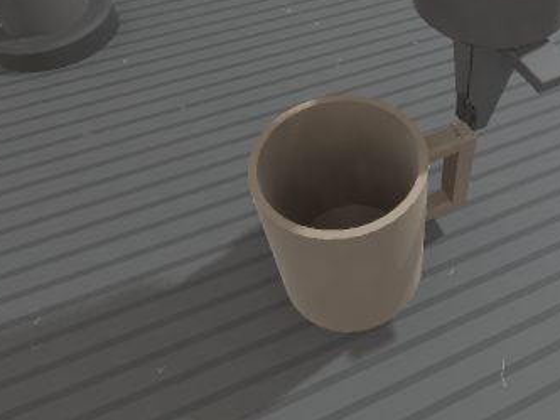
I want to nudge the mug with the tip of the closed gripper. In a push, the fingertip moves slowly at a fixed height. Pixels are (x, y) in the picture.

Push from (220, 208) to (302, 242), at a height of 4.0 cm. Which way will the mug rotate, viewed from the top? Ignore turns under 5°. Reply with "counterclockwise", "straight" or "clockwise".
counterclockwise
